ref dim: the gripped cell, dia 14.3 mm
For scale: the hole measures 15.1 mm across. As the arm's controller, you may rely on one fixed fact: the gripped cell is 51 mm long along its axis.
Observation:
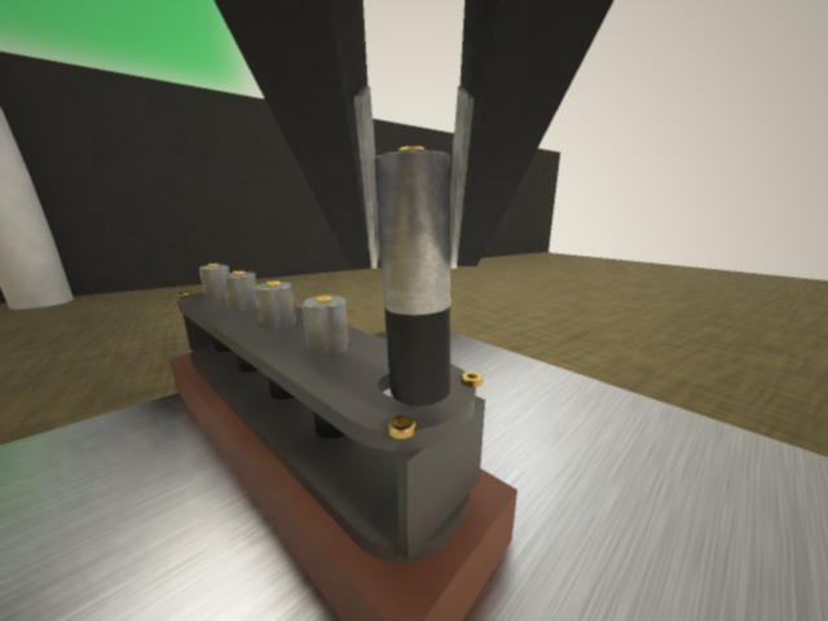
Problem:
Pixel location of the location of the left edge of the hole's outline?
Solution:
(377, 383)
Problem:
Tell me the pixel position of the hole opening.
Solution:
(405, 383)
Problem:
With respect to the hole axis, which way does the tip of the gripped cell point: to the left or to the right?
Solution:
right
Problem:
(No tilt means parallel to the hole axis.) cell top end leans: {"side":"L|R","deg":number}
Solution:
{"side":"L","deg":2}
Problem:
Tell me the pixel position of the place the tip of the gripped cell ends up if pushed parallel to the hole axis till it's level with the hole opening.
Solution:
(420, 407)
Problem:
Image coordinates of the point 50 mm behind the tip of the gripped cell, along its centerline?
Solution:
(411, 156)
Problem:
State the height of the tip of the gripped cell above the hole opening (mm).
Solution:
4.8 mm
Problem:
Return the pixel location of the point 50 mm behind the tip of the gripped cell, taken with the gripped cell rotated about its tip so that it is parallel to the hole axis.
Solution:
(421, 157)
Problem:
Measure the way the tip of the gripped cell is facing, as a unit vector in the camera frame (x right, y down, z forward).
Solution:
[0.04, 0.95, 0.30]
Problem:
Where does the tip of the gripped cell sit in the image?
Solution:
(420, 389)
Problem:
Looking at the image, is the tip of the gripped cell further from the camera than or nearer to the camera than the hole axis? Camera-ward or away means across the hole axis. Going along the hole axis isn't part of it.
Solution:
nearer
